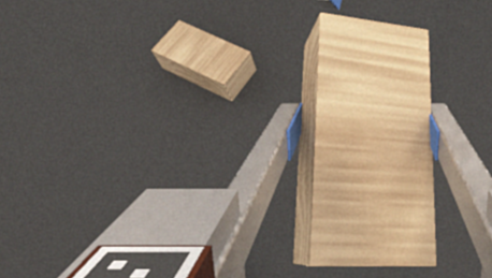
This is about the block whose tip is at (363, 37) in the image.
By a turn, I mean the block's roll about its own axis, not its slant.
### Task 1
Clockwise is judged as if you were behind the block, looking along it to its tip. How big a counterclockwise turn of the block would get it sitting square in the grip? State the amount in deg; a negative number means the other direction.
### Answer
18
